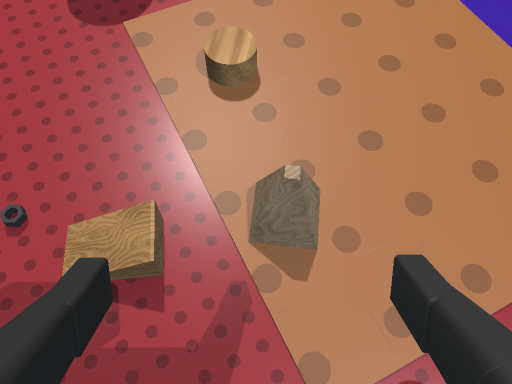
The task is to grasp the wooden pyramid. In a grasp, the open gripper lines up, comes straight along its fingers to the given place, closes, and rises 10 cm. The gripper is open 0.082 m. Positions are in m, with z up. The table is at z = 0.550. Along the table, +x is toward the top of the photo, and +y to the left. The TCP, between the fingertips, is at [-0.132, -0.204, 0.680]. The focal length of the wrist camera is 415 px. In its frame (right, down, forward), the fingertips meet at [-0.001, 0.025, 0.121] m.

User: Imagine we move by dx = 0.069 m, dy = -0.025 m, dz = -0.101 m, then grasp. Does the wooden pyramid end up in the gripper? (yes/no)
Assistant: no

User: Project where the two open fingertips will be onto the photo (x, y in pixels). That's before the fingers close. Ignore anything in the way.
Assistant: [224, 213] and [364, 212]
